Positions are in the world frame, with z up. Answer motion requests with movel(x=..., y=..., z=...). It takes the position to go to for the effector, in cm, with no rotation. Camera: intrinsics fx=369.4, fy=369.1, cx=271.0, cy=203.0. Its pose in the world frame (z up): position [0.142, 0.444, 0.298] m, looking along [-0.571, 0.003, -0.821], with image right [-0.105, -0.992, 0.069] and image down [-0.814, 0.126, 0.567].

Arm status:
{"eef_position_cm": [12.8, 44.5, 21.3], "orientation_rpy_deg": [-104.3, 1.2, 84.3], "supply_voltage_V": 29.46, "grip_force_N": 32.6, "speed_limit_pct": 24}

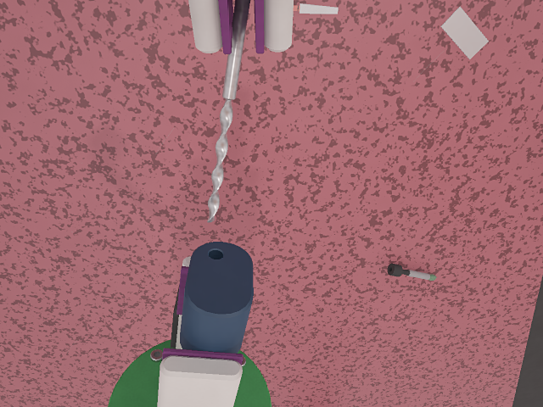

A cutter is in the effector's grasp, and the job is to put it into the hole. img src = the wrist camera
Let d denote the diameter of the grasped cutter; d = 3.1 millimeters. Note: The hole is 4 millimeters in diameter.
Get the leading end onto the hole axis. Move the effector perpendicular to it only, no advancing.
movel(x=12.7, y=44.2, z=21.4)
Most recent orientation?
[-104.3, 1.2, 84.3]
